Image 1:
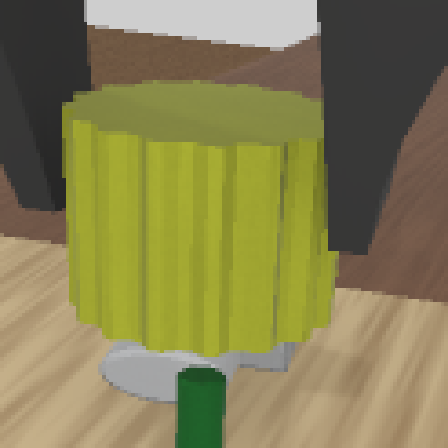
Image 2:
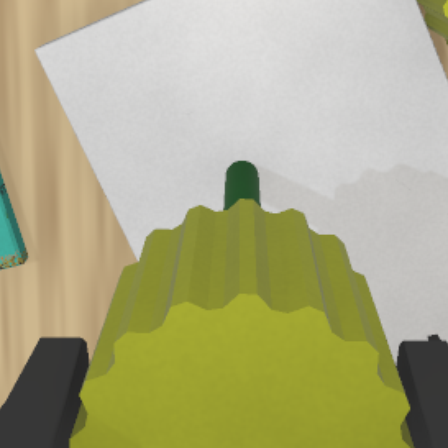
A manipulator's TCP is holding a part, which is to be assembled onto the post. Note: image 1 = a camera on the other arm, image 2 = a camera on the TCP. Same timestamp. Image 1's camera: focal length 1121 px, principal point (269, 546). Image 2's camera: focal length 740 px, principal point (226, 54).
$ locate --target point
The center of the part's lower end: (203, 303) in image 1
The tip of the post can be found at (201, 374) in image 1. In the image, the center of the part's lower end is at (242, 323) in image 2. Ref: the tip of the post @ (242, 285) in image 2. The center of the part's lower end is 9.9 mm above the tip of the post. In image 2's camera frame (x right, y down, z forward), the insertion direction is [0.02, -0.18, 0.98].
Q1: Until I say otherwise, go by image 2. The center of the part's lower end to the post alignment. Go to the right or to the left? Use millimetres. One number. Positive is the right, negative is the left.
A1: 0.0
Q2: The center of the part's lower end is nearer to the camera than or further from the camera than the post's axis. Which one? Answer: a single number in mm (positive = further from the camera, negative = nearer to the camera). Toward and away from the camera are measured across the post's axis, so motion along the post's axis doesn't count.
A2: 0.0
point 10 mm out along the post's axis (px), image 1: (203, 302)
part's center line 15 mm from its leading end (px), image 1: (205, 185)
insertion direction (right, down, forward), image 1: [-0.06, 0.84, 0.55]
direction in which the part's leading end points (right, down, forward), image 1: [-0.06, 0.84, 0.55]
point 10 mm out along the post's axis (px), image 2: (242, 323)
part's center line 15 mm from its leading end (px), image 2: (242, 397)
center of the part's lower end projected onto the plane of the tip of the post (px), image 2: (242, 285)
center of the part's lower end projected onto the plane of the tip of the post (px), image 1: (201, 374)
